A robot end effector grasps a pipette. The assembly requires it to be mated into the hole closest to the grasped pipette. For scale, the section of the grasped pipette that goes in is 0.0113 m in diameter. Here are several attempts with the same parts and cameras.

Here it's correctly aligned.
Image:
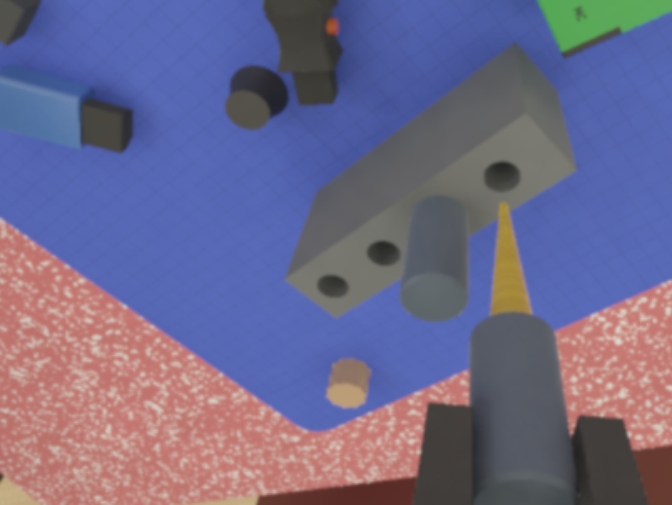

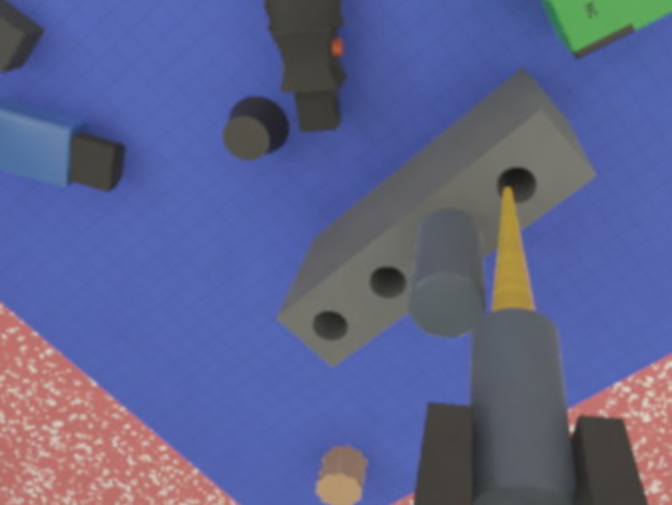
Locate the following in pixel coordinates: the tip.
x=507, y=189

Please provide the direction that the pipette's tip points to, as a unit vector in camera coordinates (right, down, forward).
[0.06, -0.61, 0.79]

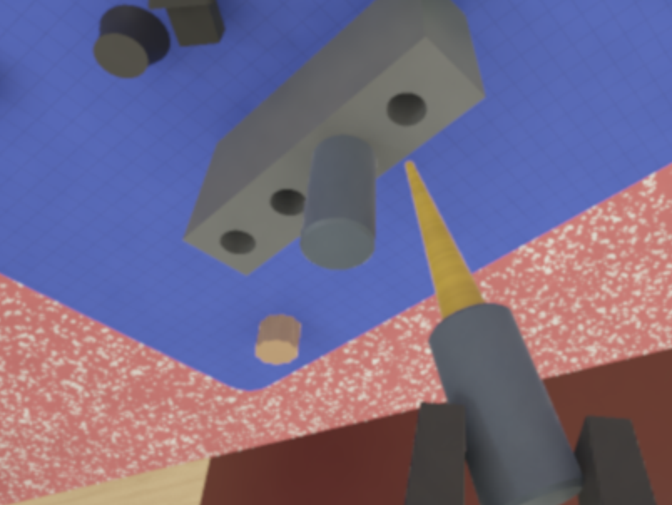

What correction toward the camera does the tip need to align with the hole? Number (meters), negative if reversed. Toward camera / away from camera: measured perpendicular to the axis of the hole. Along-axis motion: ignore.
0.0049

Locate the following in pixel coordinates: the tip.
x=408, y=163

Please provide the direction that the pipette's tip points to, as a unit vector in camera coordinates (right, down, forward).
[-0.30, -0.71, 0.63]

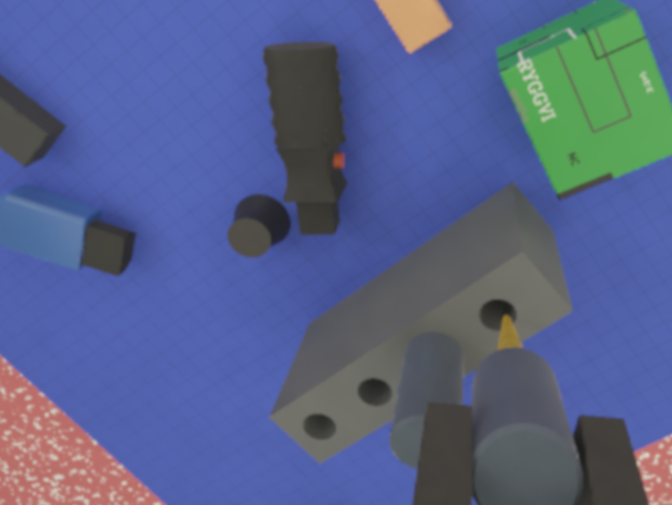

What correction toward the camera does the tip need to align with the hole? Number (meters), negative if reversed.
0.0005

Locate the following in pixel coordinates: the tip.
x=506, y=318

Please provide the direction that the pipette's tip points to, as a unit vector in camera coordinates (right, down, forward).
[0.08, -0.05, 1.00]

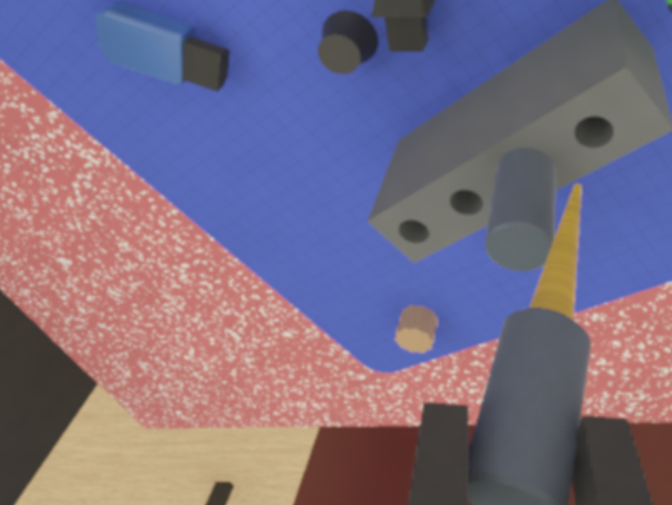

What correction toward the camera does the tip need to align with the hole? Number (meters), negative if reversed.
0.0016

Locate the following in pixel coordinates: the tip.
x=577, y=186

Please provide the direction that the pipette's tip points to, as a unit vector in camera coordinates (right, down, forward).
[0.31, -0.63, 0.71]

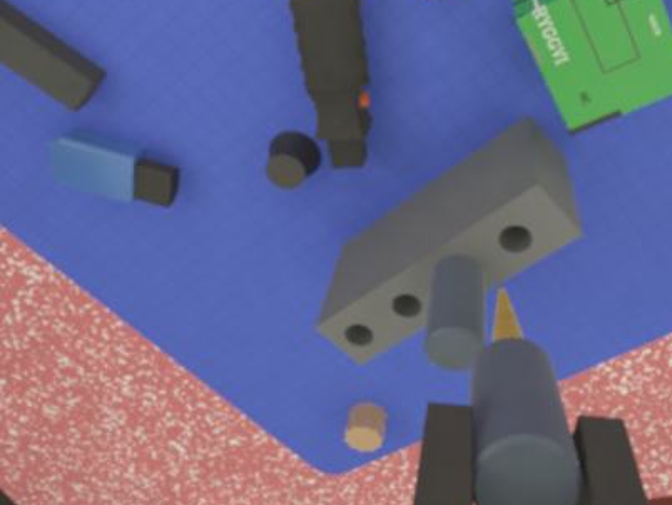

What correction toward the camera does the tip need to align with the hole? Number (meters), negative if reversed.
-0.0012

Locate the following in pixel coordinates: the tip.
x=501, y=290

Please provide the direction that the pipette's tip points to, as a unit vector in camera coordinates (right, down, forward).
[0.06, -0.17, 0.98]

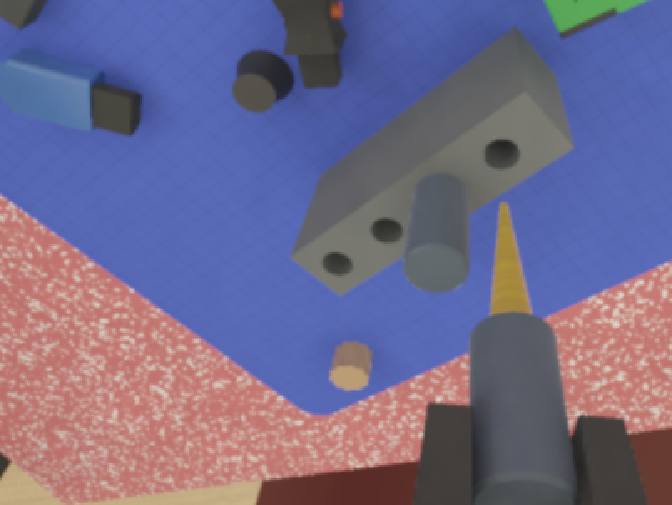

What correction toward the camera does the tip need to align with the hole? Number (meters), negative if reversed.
0.0025

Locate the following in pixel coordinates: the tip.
x=503, y=205

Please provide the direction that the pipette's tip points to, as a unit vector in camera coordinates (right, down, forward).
[0.05, -0.55, 0.84]

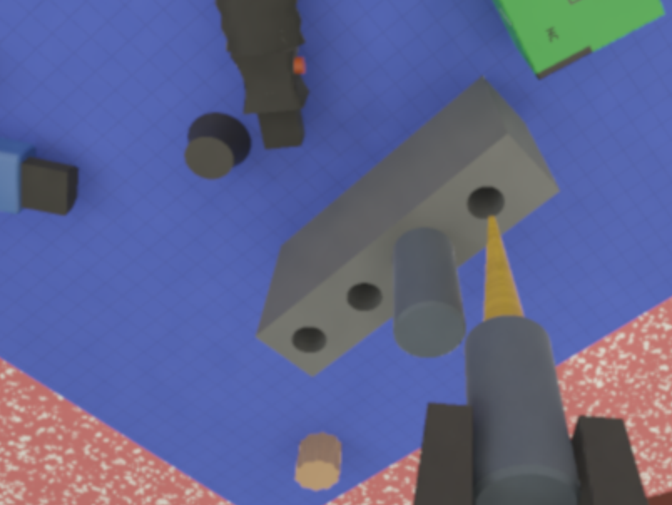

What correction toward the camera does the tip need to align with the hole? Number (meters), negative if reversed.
0.0017

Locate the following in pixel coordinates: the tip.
x=491, y=219

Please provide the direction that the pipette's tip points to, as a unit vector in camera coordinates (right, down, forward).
[0.01, -0.49, 0.87]
